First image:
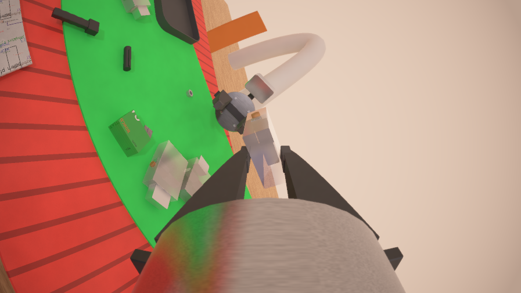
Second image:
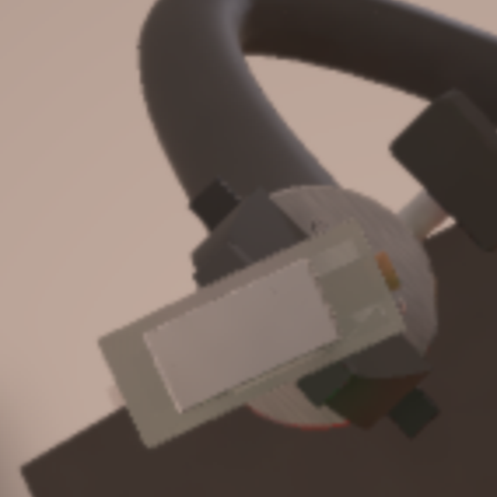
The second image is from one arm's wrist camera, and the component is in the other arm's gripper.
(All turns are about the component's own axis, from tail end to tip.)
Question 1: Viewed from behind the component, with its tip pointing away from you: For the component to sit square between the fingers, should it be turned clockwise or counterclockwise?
Clockwise
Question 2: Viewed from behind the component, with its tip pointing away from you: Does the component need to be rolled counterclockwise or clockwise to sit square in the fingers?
Clockwise
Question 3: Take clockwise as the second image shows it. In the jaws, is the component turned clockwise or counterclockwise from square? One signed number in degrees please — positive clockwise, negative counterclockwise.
+19
